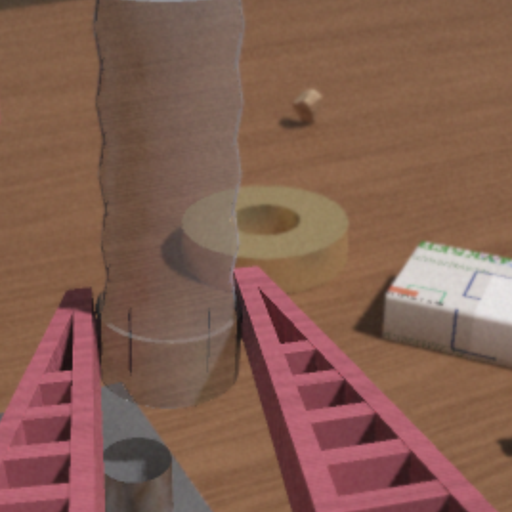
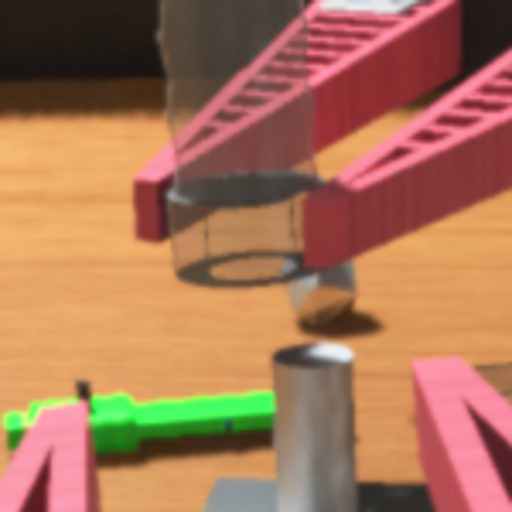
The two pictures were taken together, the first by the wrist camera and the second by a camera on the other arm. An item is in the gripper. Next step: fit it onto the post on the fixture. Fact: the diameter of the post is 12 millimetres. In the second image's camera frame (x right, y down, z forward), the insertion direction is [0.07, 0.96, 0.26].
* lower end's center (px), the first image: (168, 367)
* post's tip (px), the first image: (135, 459)
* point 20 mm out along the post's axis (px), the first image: (129, 360)
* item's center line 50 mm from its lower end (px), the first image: (169, 71)
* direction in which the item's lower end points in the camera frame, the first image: [0.04, 0.90, 0.43]
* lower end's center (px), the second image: (252, 268)
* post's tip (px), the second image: (312, 355)
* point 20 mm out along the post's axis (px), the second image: (307, 225)
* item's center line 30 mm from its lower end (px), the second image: (236, 64)
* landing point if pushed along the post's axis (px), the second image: (256, 361)
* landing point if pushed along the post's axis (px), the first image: (171, 436)

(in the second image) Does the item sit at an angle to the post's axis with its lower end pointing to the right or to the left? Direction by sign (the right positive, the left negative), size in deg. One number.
2

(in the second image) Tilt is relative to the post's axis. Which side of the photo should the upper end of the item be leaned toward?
The right.

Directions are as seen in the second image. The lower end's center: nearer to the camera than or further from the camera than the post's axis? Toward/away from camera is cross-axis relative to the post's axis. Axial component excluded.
nearer

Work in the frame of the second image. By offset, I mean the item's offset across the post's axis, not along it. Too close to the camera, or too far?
Too close.

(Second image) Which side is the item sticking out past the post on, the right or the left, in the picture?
left

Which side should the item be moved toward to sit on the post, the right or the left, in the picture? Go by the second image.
right

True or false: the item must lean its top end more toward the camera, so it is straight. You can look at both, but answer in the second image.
True

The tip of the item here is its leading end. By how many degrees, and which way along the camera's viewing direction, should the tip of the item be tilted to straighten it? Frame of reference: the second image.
2° away from the camera
